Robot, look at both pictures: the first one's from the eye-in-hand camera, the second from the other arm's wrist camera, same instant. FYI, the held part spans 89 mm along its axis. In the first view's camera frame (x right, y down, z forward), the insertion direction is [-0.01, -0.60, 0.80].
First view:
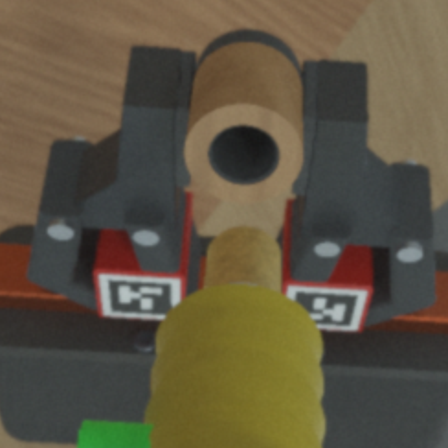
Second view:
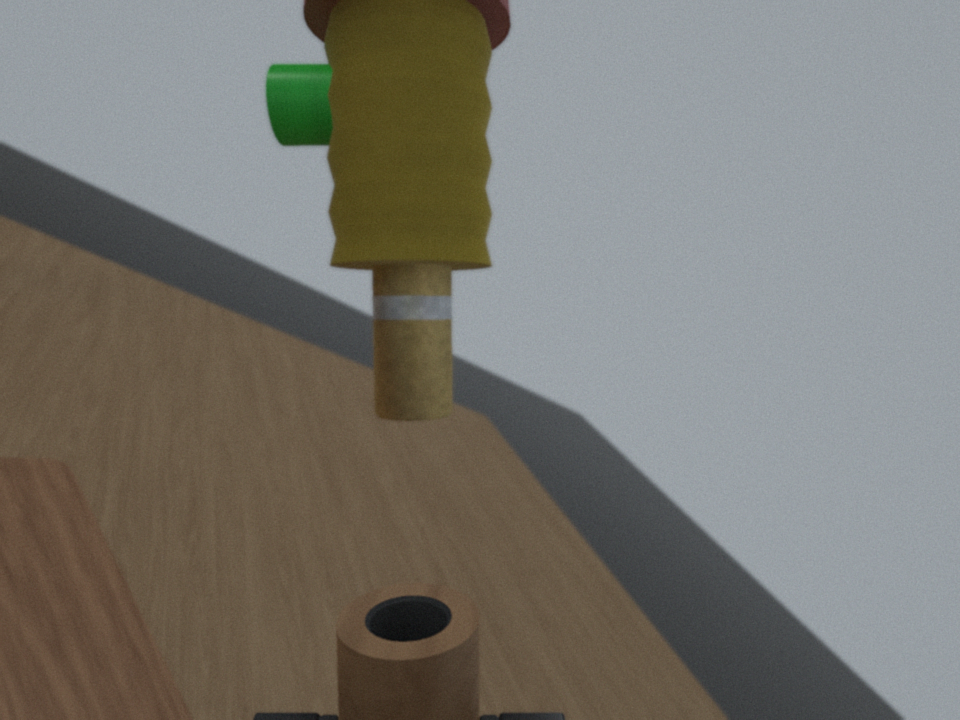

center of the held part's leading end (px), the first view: x=244, y=254
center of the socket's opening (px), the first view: x=243, y=155
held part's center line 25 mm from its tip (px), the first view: x=236, y=393
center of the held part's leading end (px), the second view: x=413, y=414
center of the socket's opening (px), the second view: x=408, y=616
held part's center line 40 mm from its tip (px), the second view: x=409, y=73
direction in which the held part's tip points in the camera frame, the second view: [0.00, 1.00, 0.09]
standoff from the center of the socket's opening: 25.1 mm
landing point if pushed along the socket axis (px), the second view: x=416, y=610
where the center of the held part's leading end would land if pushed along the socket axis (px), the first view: x=249, y=147
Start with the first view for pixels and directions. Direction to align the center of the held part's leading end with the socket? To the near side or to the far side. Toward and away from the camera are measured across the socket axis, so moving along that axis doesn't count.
far side
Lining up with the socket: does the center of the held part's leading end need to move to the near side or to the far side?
far side
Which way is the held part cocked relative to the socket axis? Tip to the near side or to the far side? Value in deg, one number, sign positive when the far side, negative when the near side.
+1.2
